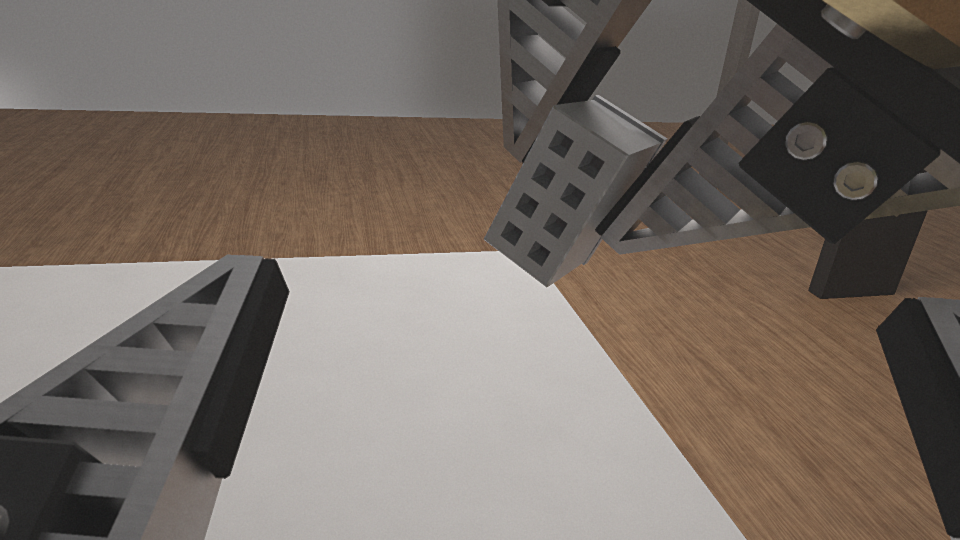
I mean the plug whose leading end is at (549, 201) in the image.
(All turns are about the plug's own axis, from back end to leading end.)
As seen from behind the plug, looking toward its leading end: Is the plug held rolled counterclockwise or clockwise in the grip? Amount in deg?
Clockwise, 7.7°

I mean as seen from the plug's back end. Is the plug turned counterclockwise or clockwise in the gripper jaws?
Clockwise
